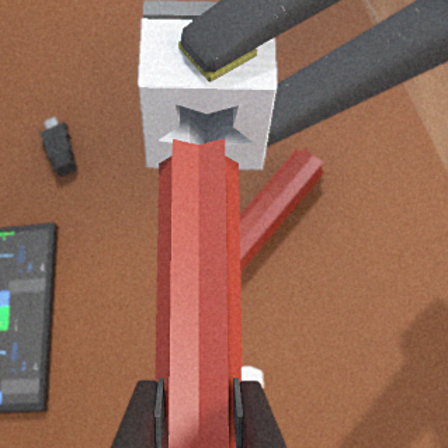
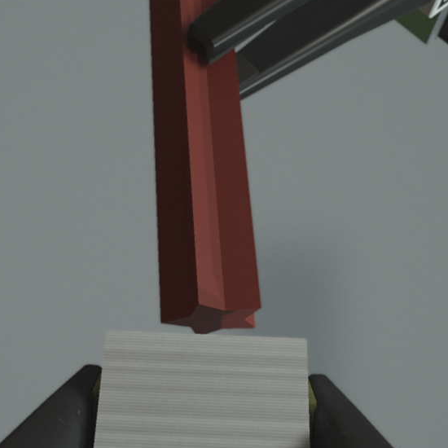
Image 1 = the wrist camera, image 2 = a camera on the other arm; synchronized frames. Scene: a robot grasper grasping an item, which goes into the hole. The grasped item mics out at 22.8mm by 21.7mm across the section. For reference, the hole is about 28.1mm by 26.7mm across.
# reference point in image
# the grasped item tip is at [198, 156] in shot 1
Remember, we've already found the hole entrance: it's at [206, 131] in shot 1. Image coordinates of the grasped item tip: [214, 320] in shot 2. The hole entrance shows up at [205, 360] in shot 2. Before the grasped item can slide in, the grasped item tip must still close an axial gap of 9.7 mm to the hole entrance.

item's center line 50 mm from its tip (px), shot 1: [198, 328]
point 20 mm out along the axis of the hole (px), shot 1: [205, 191]
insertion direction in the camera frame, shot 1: [0.01, -0.93, 0.38]
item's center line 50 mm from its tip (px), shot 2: [201, 131]
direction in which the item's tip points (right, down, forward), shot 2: [0.06, 0.90, -0.42]
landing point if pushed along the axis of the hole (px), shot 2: [213, 363]
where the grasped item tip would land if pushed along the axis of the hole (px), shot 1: [199, 128]
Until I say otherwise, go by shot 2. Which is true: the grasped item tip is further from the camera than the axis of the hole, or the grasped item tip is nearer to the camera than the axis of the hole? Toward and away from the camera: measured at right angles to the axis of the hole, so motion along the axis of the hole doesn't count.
further
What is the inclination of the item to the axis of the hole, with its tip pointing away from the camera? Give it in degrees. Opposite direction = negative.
1
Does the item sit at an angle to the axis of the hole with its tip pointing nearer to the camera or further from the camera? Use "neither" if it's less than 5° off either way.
neither
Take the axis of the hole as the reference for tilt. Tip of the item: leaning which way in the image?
Right
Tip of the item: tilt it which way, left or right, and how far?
6° to the left
